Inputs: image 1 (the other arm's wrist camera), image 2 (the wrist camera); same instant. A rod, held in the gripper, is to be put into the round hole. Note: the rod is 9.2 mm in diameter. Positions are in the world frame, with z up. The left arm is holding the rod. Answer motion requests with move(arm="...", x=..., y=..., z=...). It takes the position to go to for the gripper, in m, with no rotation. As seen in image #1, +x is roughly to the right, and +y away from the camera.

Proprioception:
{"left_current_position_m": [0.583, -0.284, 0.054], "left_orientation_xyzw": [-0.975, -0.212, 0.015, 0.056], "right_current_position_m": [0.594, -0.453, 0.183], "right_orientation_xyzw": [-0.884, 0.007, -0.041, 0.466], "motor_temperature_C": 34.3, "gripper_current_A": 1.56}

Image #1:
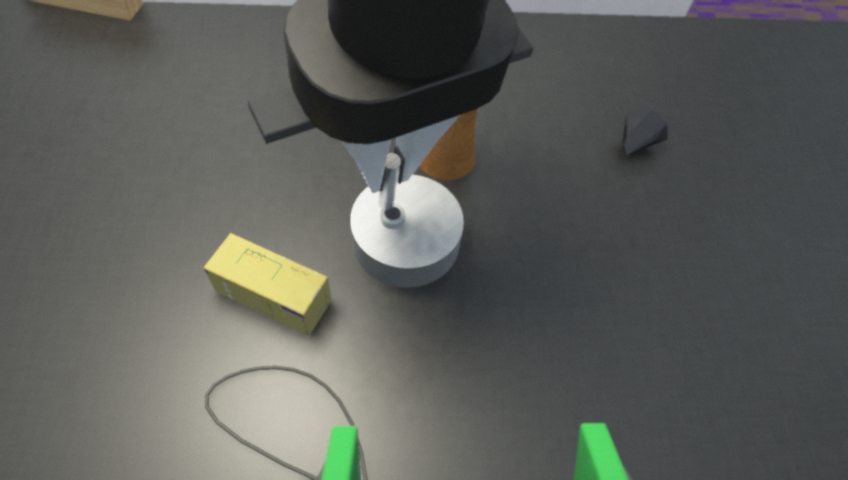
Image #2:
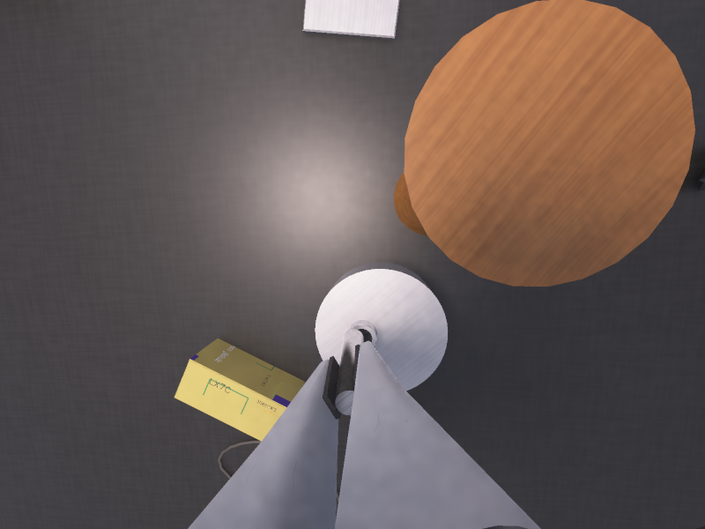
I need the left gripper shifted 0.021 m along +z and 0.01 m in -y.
move(arm="left", x=0.583, y=-0.294, z=0.075)
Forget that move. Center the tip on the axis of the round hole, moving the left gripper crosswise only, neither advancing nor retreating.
move(arm="left", x=0.586, y=-0.287, z=0.054)
